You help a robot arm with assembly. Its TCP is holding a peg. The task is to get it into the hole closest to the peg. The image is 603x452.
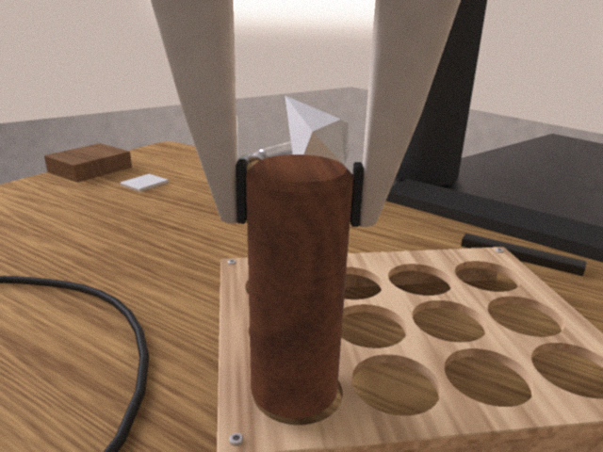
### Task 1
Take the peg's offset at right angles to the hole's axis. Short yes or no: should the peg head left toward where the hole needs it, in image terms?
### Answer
No
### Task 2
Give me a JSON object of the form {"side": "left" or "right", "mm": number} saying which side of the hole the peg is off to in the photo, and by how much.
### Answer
{"side": "left", "mm": 1.2}
